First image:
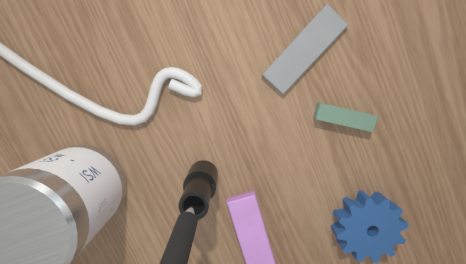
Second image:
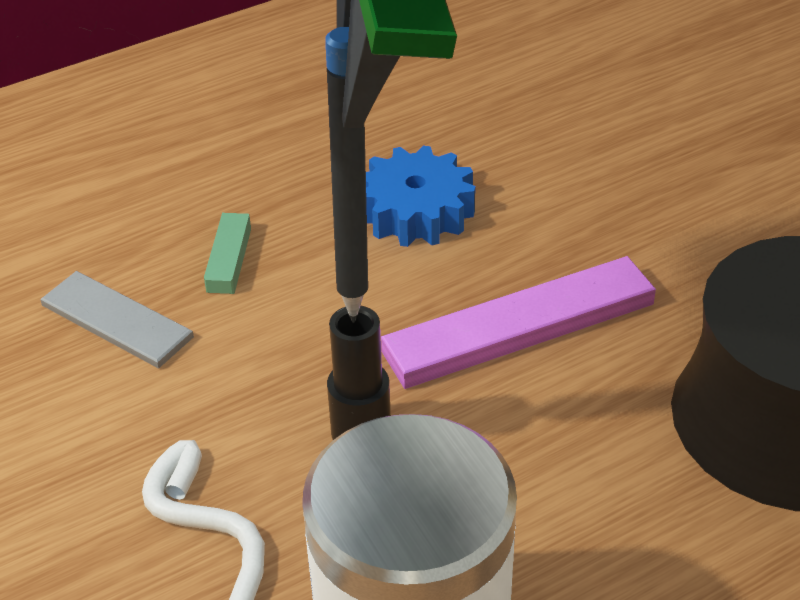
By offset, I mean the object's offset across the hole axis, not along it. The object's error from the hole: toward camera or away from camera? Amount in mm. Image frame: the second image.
Toward camera, 0.6 mm.
